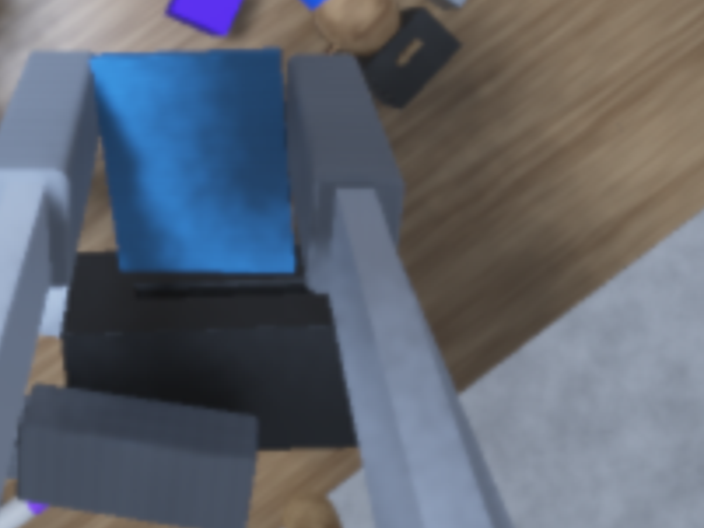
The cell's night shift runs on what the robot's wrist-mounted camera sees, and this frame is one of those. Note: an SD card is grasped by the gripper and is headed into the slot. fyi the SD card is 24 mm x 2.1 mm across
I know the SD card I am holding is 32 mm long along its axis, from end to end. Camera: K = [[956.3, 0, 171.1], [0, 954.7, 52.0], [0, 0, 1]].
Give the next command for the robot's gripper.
Swing the SD card's tail end 4 deg right, pivoting on its leading end. Turn it 10 deg counterclockwise, as seen from its tail end. Move the SD card 2 mm right and 5 mm away from the camera. Then push it straight in.

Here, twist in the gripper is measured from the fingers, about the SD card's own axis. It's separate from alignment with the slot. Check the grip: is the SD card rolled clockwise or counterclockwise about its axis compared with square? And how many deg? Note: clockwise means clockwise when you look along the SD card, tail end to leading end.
Clockwise, 8 deg

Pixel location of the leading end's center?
[206, 267]

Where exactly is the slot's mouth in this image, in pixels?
[220, 288]

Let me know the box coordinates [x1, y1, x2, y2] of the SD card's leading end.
[120, 262, 295, 273]

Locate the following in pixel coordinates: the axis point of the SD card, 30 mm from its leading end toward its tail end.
[185, 67]

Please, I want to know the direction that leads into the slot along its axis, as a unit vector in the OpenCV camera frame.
[0.04, 0.92, 0.40]

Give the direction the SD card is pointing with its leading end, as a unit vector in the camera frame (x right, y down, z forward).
[0.10, 0.92, 0.37]

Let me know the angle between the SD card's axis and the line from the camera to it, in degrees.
55 deg

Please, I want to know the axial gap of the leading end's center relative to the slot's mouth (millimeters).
8 mm

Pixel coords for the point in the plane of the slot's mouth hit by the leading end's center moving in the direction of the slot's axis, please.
[208, 313]
